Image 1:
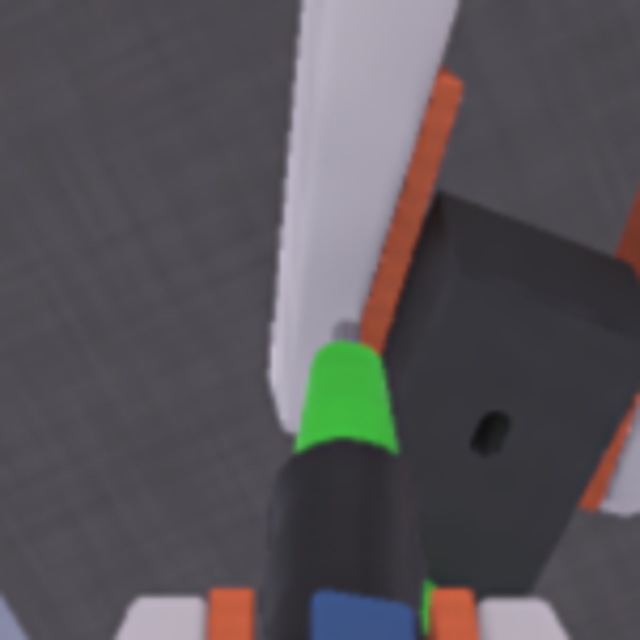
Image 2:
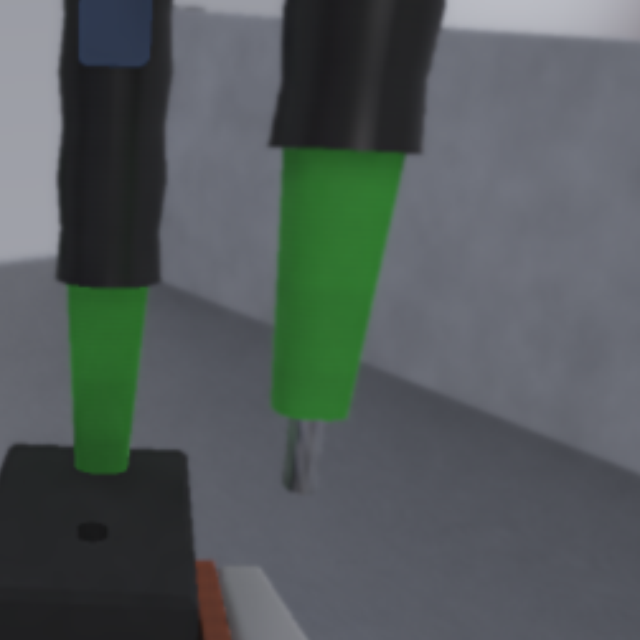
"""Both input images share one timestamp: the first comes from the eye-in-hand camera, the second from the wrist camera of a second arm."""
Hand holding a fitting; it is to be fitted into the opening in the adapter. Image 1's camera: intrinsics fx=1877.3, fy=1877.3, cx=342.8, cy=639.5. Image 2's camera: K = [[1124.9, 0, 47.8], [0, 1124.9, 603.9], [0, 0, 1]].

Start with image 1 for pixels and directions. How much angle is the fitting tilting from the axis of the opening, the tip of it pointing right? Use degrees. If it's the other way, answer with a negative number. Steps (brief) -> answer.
Tip at (344, 340)
30 mm back along its center line: (343, 574)
If it were straight, that would be at (369, 549)
The difference has a component of 30.8 px left
At about 16.62 px/mm, that's 30.8 / 16.62 = 1.9 mm
Its tail end leans asin(1.9 / 30) = 4° that way, so its tip points right
=> 4

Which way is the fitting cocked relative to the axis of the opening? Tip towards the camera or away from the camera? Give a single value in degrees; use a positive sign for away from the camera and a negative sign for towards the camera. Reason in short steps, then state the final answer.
If it were straight, the fitting would be seen about 25° from end-on
It's seen about 28° from end-on
Its tail end leans 28 - 25 = 3° away from the camera, so its tip points towards the camera
=> -3

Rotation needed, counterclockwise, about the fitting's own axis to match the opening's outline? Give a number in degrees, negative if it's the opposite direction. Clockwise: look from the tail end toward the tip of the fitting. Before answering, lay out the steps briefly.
Across its tip, its midline runs from (330, 337) to (358, 343)
Matched to the opening, that would run from (331, 335) to (357, 345)
So it's rolled about 11° counterclockwise
=> -11

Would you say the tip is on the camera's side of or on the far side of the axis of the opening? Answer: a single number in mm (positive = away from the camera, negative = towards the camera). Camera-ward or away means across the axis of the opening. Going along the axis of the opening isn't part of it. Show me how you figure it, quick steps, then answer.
Image 1: tip at (344, 340), opening at (490, 433)
Image 2: tip at (298, 488), opening at (92, 531)
Let g be the gap along the axis, d the offset away from image 1's camera, and s the offset to the right in image 1
s ≈ -9.6 mm
In image 1 it looks -9.3 mm out along the axis: 0.47 g + 0.88 d + 0.06 s = -9.3
In image 2 it looks 3.7 mm out along the axis: 0.93 g + 0.32 d - 0.19 s = 3.7
Solving: g = 6.7 mm, d = -13.5 mm
=> -13.5

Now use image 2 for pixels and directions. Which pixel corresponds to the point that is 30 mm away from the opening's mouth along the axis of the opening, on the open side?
(105, 139)

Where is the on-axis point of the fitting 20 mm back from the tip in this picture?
(336, 202)

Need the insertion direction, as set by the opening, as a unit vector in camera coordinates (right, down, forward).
[-0.01, 0.90, 0.44]

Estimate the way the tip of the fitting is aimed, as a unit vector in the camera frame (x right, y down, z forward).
[-0.05, 0.93, 0.37]

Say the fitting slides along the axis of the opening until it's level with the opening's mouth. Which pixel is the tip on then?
(288, 570)

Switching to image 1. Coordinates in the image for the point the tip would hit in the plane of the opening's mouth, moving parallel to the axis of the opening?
(340, 303)

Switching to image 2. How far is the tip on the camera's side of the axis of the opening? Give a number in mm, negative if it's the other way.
5.2

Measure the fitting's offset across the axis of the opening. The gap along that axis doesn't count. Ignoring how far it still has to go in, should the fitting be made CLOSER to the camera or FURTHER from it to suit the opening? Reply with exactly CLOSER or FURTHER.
FURTHER
